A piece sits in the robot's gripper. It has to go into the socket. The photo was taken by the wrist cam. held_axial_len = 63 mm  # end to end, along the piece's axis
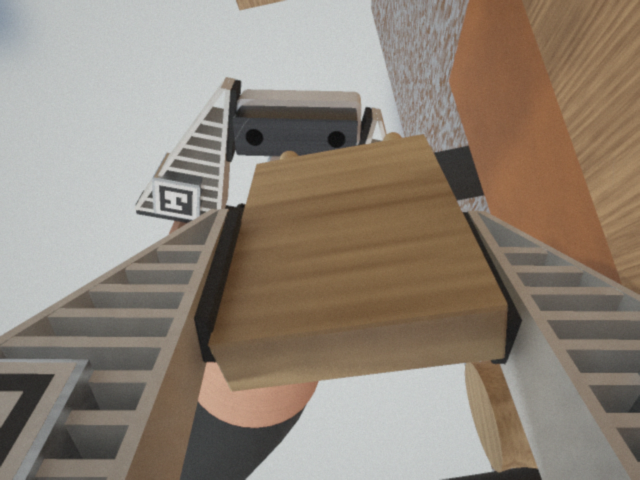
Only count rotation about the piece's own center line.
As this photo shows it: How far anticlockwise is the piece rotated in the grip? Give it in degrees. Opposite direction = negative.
11
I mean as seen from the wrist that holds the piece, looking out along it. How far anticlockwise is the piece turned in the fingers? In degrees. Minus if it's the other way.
11
